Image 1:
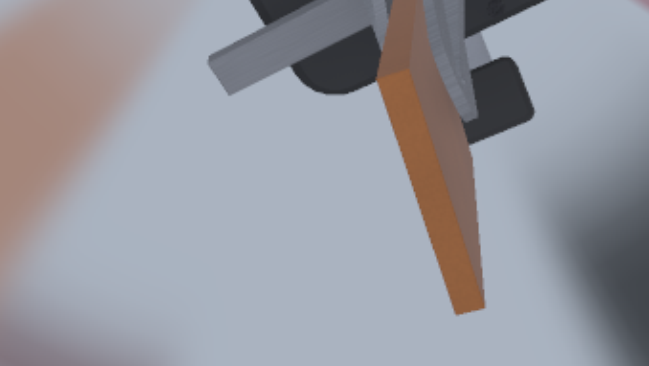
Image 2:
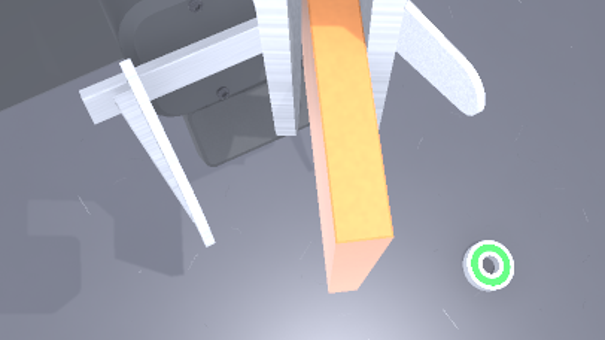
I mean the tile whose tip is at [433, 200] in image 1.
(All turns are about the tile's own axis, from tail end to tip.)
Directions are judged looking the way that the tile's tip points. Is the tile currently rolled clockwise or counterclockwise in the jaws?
Counterclockwise
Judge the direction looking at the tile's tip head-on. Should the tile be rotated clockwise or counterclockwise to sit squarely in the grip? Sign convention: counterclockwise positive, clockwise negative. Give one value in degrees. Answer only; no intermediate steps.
8
